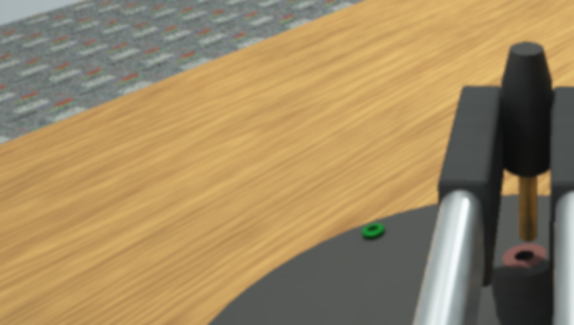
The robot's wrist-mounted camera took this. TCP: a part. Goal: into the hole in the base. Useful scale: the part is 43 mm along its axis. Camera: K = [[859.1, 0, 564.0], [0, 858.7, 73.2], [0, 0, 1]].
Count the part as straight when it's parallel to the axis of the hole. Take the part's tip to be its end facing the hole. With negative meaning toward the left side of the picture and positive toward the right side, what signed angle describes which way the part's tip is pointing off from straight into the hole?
-7°
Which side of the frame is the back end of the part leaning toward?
Right
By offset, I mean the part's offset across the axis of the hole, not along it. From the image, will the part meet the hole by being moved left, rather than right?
Yes
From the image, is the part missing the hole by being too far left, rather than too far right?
No
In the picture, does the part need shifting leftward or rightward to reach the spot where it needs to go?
It needs shifting leftward.
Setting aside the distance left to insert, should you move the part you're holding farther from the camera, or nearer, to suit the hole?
Farther
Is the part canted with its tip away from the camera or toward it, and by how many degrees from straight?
Tip away from the camera, 6°
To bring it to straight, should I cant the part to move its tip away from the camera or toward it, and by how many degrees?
Tip toward the camera, 6°
